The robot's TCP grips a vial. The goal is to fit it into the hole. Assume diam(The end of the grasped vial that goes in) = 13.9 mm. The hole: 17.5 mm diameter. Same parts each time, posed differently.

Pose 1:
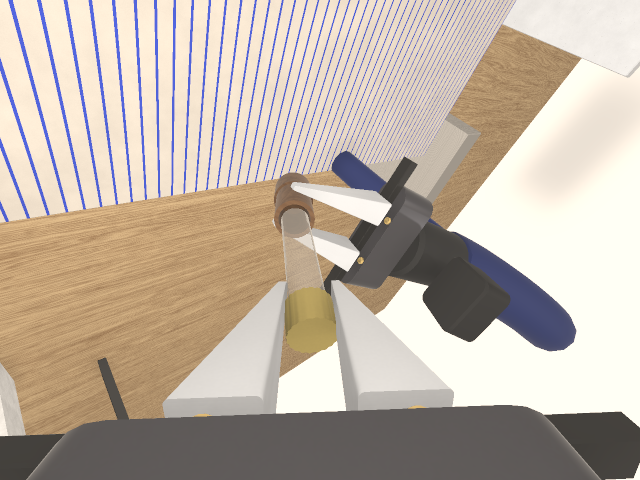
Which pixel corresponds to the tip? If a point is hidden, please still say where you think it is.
(294,219)

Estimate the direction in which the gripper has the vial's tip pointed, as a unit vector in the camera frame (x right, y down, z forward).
[-0.15, -0.56, 0.81]

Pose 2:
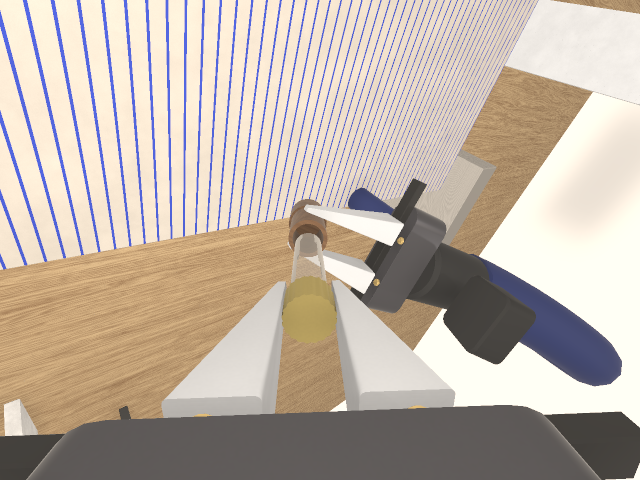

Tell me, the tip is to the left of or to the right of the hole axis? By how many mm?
0.0 mm

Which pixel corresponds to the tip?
(308,245)

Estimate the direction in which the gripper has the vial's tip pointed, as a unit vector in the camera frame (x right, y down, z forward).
[-0.04, -0.30, 0.95]
